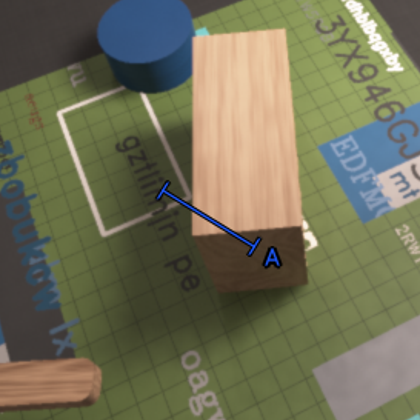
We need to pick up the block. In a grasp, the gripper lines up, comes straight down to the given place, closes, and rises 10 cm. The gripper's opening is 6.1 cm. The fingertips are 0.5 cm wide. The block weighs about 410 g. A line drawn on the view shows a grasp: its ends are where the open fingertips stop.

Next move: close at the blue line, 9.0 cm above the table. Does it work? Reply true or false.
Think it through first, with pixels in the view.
Open fingertips: [162, 190] and [254, 246]
Way in: clear.
Between the pads: nothing. They close 0.4 cm short of it.
Answer: false
